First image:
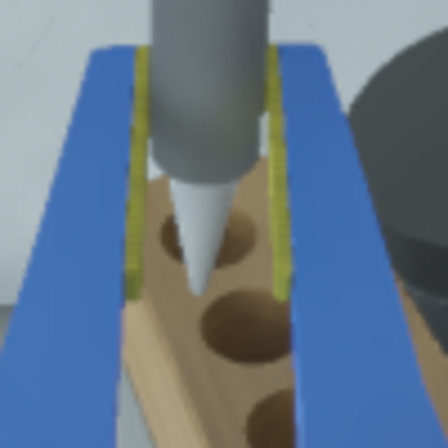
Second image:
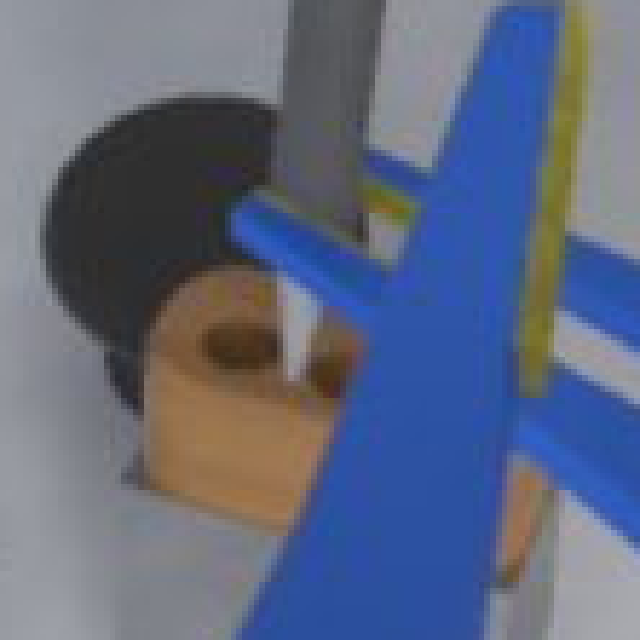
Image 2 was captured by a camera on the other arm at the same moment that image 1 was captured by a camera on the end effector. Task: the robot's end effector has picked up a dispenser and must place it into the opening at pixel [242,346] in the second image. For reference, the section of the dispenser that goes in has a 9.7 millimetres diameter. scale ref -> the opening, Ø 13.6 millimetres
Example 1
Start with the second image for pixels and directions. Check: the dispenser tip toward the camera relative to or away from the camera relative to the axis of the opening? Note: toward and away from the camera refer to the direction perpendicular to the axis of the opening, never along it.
Toward
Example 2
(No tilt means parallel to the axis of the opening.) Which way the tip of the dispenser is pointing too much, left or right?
It points too much to the left.
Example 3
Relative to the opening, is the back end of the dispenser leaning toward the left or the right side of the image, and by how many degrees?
Toward the right side, 2.3 degrees
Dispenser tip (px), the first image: [199, 289]
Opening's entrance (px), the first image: [209, 234]
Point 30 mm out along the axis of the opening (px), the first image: [208, 56]
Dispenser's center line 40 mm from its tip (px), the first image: [209, 43]
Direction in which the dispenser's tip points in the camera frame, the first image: [0.05, 0.85, 0.53]
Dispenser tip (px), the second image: [291, 377]
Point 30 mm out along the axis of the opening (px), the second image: [251, 188]
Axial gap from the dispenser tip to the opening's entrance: 0 mm
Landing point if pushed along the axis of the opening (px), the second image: [291, 378]
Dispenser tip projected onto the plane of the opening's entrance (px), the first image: [199, 290]
